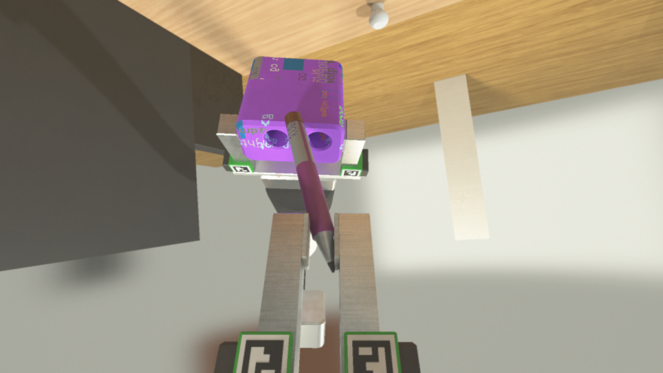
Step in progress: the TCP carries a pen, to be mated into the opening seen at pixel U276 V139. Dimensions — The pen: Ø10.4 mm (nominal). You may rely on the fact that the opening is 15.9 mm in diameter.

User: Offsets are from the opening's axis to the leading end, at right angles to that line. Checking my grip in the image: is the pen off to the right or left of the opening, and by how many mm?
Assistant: Right, 8.3 mm
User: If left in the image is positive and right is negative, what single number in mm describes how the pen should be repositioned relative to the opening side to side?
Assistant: +8.3 mm
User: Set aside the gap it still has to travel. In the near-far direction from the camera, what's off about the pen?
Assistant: It's too near the camera.
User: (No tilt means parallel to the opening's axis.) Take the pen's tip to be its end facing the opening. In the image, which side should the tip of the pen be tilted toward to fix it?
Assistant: Right
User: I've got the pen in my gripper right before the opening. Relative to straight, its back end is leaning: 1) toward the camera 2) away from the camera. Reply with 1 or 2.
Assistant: 1
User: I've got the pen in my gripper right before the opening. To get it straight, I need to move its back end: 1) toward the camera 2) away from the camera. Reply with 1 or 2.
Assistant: 2
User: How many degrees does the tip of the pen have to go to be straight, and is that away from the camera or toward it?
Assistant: 4.1°, toward the camera
